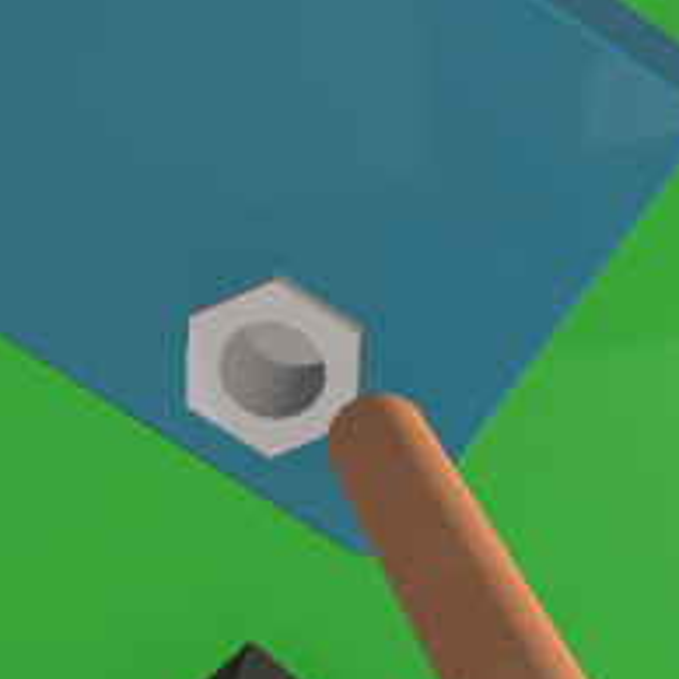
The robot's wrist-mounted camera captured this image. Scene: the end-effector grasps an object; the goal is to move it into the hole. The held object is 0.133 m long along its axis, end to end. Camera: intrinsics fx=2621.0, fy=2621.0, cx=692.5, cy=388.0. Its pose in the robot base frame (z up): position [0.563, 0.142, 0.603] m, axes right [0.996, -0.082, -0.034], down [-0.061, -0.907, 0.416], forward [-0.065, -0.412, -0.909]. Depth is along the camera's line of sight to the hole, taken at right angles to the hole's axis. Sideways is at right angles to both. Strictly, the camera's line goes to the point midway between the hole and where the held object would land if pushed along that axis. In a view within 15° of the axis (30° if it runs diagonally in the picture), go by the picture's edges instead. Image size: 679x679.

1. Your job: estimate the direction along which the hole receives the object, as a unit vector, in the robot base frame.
[0.00, 0.00, -1.00]
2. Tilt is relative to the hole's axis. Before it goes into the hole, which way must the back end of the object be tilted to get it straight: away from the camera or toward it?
The back end must be tilted 13.0° away from the camera.
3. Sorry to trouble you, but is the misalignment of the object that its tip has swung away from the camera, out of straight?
Yes
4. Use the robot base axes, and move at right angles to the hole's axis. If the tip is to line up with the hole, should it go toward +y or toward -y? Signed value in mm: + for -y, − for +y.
-6
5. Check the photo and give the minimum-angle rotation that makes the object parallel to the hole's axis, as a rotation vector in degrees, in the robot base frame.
[5, -19, 0]
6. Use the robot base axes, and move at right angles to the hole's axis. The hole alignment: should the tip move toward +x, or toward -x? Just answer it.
-x
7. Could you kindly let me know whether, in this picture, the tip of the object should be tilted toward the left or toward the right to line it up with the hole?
The tip should be tilted toward the right.
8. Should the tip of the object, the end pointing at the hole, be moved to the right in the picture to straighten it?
Yes
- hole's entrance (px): [272, 370]
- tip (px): [377, 442]
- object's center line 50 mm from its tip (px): [470, 609]
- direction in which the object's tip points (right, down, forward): [-0.29, -0.30, 0.91]
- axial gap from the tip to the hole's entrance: 9 mm
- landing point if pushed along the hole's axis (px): [388, 407]
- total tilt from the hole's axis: 19.7 deg
